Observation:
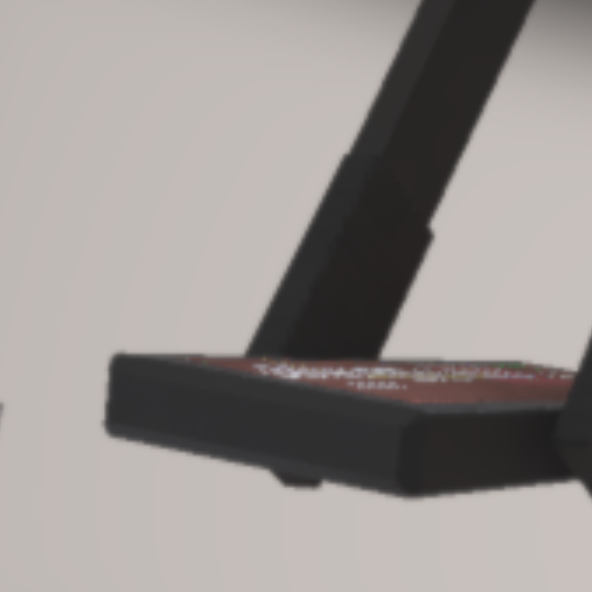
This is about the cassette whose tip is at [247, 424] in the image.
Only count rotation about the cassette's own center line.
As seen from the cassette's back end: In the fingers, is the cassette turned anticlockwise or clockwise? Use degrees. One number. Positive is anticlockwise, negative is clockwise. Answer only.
6
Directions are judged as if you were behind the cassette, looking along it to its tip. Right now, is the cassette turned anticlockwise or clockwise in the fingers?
Anticlockwise
